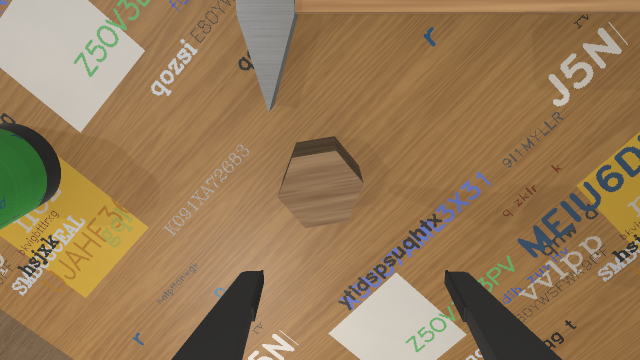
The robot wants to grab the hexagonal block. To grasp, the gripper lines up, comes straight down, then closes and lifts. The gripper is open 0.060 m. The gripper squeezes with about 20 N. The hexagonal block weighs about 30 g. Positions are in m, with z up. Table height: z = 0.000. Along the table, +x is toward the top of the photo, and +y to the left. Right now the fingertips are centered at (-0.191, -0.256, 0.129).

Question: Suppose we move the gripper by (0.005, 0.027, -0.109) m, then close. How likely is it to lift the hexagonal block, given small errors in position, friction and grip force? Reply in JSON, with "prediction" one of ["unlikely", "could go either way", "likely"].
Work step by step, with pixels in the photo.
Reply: Open fingertips: (239, 170) and (346, 170)
Their height above the table: 0.020 m
Way in: a finger hits the hexagonal block at (348, 184).
Answer: {"prediction": "unlikely"}
